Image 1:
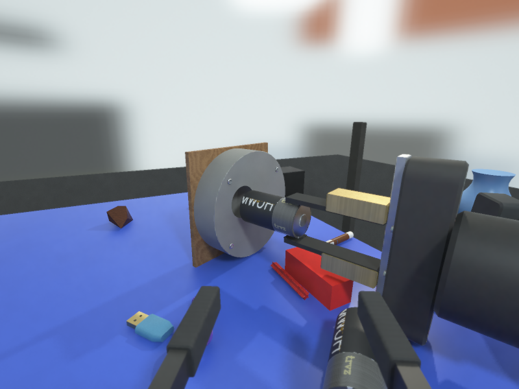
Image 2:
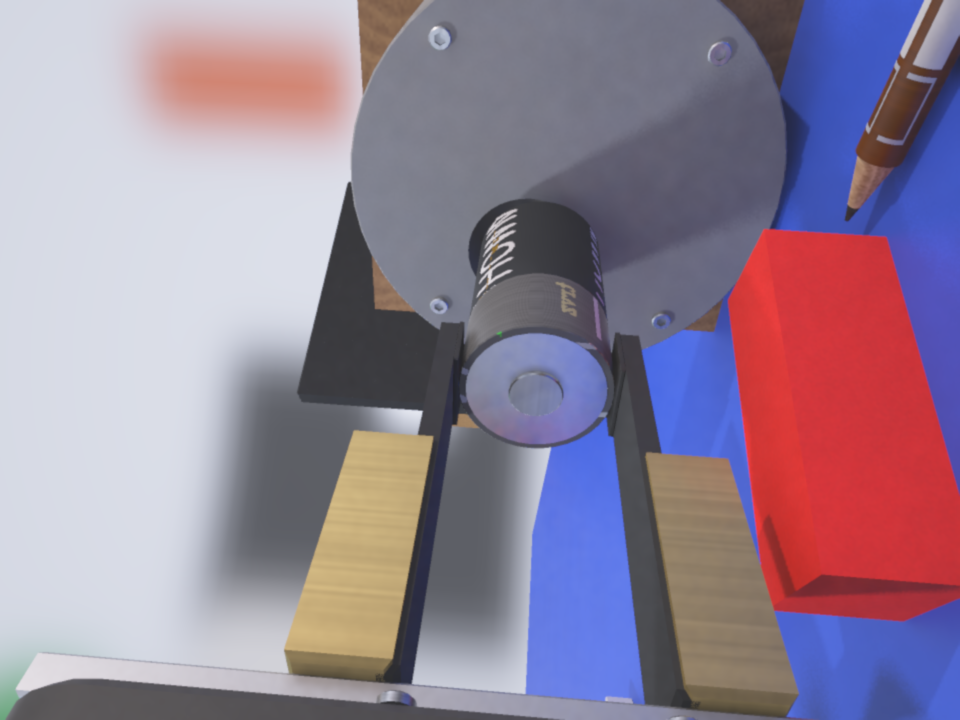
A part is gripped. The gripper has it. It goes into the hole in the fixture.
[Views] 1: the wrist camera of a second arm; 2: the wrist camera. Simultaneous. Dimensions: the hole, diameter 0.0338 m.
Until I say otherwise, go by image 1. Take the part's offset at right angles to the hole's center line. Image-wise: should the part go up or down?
Up
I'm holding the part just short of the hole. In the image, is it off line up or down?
down
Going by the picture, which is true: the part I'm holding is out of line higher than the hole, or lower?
lower
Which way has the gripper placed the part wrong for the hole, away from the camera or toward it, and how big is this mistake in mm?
Away from the camera, 4.3 mm.
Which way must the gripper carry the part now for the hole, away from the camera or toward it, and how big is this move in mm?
Toward the camera, 4.3 mm.
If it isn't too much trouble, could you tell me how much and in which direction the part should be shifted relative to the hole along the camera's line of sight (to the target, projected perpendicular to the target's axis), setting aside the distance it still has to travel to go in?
4.3 mm toward the camera
